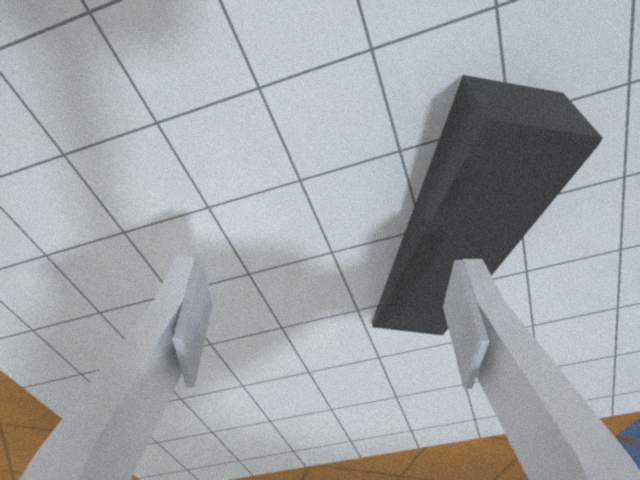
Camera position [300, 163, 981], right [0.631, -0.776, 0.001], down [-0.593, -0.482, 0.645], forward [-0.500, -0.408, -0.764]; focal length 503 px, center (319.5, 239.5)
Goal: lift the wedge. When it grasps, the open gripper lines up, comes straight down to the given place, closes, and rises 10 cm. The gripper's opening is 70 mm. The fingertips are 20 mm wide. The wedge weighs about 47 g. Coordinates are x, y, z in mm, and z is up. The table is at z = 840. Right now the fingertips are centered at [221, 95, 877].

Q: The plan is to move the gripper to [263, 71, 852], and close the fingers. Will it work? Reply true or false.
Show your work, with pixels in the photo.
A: Open fingertips: [362, 183] and [589, 185]
Their height above the table: 12 mm
Way in: clear.
The fingers overlap it by 12 mm from their tips.
Width at the pads: 33 mm
Once gripped, the pads press on it head-on.
Weight: about 47 g
Center of mass: [470, 211], 13 mm horizontally from the middle of where it's gripped
The pads can hold that.
Answer: true

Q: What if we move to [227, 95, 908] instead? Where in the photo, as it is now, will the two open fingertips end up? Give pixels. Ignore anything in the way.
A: [201, 359] and [494, 361]

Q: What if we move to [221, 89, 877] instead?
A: [227, 291] and [462, 293]

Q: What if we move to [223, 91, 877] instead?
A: [224, 283] and [463, 285]

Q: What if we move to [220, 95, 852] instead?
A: [220, 229] and [431, 230]

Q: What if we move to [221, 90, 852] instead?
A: [236, 237] and [445, 239]
